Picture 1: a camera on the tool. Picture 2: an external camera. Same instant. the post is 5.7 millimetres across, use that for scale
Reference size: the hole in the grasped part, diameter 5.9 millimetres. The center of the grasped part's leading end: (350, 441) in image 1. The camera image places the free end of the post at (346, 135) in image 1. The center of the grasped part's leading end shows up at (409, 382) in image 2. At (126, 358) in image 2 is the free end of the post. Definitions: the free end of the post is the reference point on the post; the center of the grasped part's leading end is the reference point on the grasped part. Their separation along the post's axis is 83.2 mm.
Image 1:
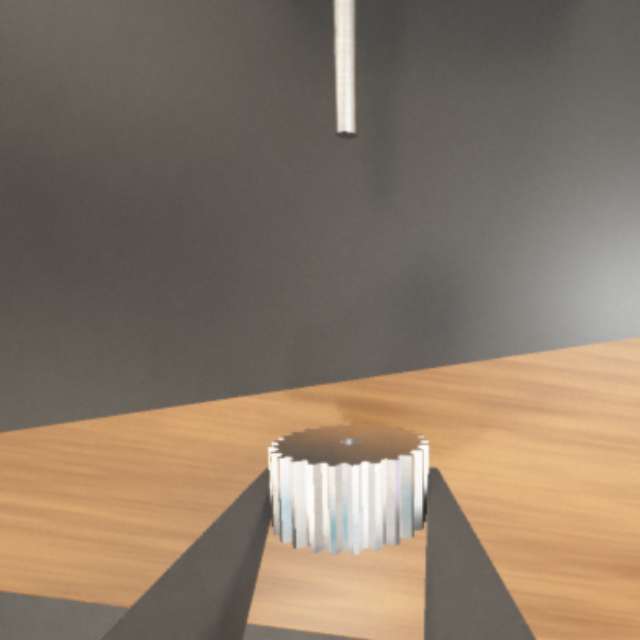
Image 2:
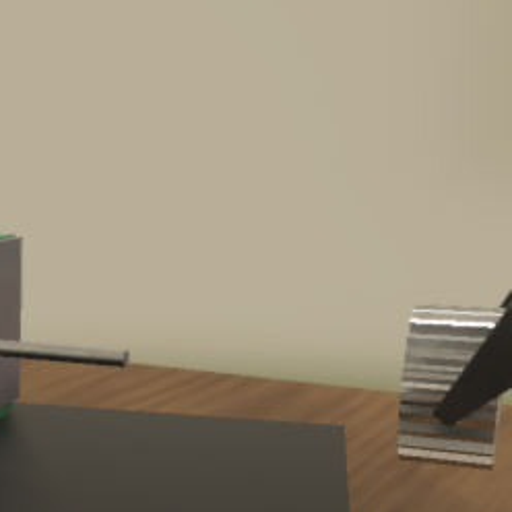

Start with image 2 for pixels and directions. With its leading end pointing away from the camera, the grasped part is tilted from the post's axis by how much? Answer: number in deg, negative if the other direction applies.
-0.2
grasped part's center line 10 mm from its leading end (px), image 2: (448, 385)
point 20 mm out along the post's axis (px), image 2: (187, 363)
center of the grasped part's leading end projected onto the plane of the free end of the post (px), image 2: (126, 358)
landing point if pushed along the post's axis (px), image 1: (346, 135)
